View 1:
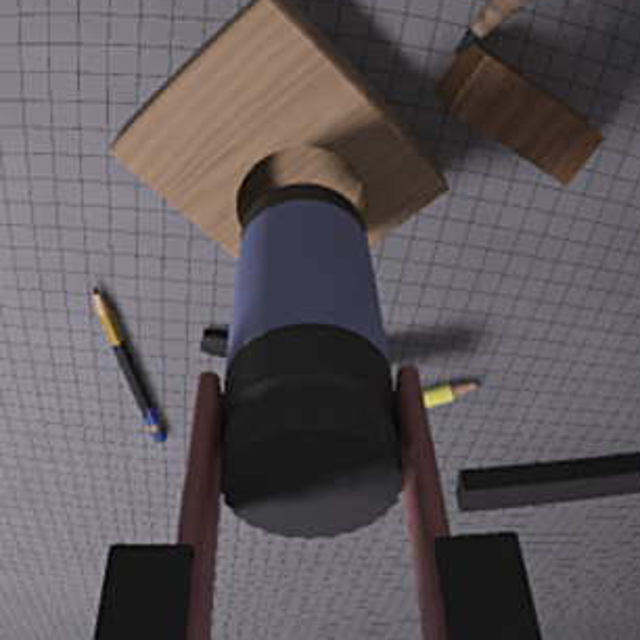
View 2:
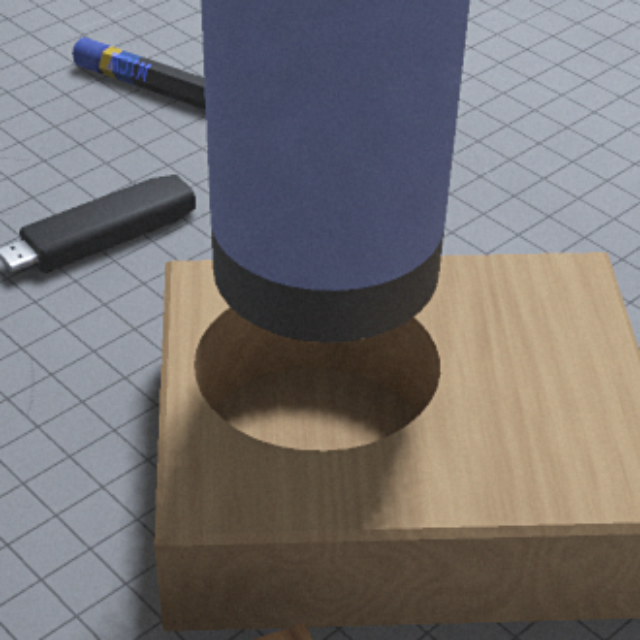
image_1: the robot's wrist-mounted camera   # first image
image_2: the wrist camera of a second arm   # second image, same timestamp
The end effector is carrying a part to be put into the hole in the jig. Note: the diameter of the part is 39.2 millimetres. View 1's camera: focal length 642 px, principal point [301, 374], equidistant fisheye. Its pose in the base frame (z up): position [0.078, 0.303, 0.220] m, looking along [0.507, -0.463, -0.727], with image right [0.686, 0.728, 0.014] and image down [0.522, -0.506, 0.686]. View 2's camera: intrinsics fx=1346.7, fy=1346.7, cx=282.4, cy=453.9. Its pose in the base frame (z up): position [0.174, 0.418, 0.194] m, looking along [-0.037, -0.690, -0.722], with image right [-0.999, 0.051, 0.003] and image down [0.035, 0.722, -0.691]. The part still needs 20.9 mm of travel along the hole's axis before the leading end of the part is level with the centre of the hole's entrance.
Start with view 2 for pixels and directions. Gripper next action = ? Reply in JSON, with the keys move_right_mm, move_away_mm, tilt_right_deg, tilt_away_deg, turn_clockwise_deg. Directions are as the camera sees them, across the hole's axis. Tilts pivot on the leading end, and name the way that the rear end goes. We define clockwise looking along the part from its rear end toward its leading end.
{"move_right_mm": -1.0, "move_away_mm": 0.7, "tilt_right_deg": 0, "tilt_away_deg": 0, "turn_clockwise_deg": 0}
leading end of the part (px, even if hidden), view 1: [303, 235]
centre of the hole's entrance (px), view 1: [302, 207]
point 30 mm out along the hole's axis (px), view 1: [304, 254]
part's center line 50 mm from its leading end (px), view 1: [306, 336]
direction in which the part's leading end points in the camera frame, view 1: [-0.01, -0.69, 0.73]
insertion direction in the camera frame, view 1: [-0.01, -0.69, 0.73]
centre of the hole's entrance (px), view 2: [317, 361]
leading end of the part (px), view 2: [325, 276]
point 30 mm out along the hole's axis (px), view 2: [321, 230]
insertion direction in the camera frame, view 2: [0.00, 0.69, 0.72]
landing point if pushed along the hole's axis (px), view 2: [322, 364]
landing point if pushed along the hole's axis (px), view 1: [302, 204]
